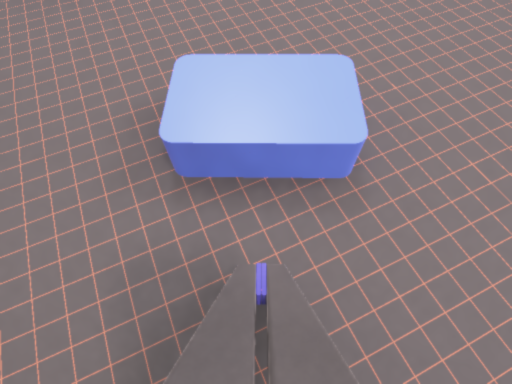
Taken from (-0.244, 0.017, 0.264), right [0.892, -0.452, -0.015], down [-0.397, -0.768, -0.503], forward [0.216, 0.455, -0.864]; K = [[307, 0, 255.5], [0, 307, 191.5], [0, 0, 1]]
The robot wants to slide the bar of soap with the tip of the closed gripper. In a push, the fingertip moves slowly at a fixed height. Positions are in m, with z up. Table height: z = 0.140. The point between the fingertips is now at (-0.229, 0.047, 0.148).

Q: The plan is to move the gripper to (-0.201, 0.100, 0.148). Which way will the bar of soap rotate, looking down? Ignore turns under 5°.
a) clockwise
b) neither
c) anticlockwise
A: b

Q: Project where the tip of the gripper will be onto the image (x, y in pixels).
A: (262, 145)
